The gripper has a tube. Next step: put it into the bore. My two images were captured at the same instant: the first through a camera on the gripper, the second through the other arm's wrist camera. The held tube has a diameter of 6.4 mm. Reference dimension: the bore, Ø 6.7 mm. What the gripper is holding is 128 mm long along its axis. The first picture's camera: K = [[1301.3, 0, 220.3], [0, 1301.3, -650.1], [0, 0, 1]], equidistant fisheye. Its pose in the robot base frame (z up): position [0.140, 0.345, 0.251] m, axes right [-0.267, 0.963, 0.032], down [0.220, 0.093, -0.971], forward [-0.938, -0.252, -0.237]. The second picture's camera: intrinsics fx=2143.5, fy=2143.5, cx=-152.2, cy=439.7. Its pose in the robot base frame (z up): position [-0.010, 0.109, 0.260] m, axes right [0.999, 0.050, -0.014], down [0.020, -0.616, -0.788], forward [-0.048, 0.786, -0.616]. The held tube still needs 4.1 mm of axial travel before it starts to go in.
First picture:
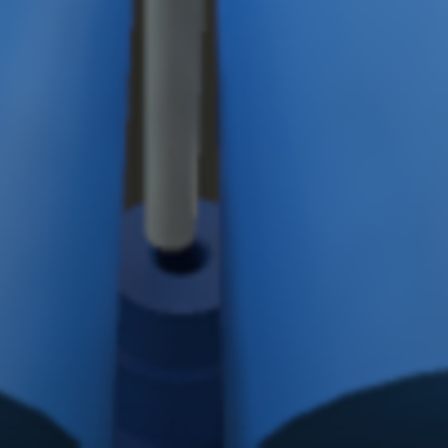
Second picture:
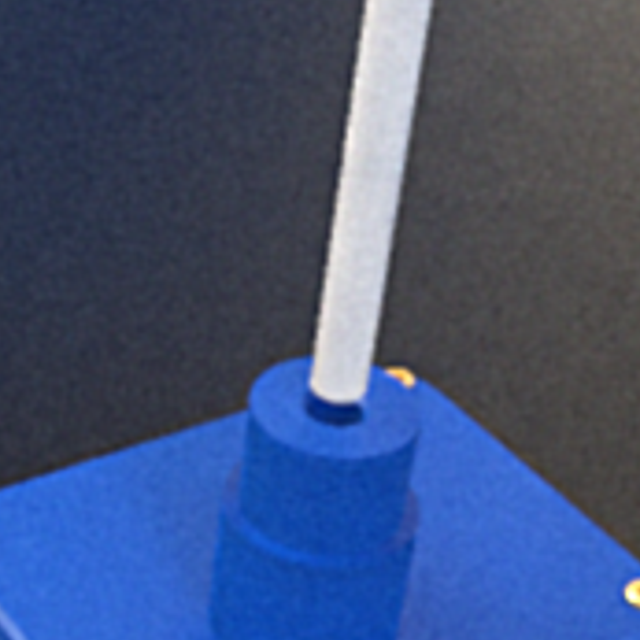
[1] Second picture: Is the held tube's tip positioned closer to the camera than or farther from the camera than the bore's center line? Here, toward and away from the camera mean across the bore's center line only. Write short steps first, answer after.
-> The second picture: tip at (338, 385), bore at (335, 405)
The first picture: tip at (170, 230), bore at (180, 253)
Let g be the gap along the axis, d the offset away from the second picture's camera, and s the offset to the right in the second picture
s ≈ 0.0 mm
In the second picture it looks 2.4 mm out along the axis: 0.81 g + 0.59 d = 2.4
In the first picture it looks -1.3 mm across the axis (right is positive): 0.88 d - 0.47 s = -1.3
Solving: g = 4.0 mm, d = -1.5 mm
Answer: closer
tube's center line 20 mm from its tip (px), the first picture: (172, 133)
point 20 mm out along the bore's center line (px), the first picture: (182, 159)
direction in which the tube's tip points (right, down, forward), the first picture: [-0.03, 0.97, 0.24]
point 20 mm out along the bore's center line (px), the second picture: (357, 265)
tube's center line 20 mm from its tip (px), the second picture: (361, 242)
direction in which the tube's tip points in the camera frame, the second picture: [0.01, 0.79, 0.62]
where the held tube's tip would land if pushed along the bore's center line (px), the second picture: (334, 413)
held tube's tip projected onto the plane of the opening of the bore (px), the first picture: (170, 248)
